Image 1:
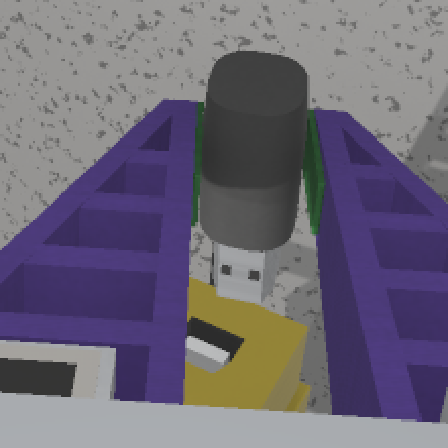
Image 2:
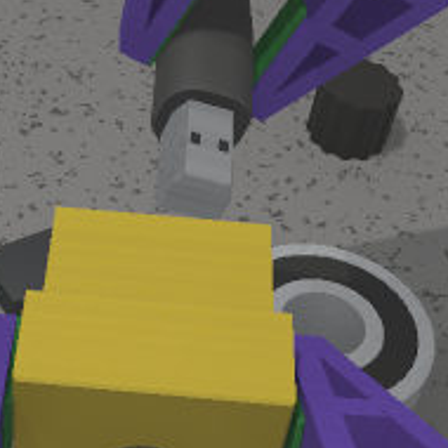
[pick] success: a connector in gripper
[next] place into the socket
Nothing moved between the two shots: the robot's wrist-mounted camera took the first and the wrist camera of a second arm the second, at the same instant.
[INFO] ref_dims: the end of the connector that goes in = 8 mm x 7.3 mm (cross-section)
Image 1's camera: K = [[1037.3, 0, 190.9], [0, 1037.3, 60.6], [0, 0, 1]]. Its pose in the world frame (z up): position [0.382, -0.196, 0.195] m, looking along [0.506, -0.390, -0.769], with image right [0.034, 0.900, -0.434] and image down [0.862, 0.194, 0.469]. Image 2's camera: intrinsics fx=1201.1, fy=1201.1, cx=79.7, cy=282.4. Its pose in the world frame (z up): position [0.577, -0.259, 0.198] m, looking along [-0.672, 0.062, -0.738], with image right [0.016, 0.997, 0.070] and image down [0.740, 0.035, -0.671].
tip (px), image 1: [244, 279]
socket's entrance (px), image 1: [206, 345]
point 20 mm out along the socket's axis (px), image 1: [217, 238]
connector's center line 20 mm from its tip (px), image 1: [251, 169]
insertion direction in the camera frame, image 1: [-0.06, 0.84, 0.54]
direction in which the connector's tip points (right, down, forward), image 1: [-0.01, 0.78, 0.62]
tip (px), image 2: [197, 197]
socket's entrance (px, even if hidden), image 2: [154, 286]
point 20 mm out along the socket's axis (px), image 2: [162, 164]
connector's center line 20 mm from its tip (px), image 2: [203, 78]
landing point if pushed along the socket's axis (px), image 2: [194, 290]
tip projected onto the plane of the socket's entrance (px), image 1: [234, 357]

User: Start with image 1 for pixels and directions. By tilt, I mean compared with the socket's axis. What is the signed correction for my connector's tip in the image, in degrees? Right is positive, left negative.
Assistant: -2°

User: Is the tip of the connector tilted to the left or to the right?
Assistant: The tip is tilted to the right.

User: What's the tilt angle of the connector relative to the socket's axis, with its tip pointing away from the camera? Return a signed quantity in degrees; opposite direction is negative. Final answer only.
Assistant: 6

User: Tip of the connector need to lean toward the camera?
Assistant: Yes

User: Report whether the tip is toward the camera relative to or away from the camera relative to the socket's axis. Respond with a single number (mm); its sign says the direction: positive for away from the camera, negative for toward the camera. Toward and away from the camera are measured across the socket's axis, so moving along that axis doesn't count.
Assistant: -1.5

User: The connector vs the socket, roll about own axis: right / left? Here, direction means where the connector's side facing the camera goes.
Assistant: right

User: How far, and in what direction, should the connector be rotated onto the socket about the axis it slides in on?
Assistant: 14 degrees clockwise

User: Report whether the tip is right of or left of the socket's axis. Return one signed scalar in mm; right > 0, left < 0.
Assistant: 4.0

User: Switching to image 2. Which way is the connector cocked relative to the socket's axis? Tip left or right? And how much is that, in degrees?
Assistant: left, 1°
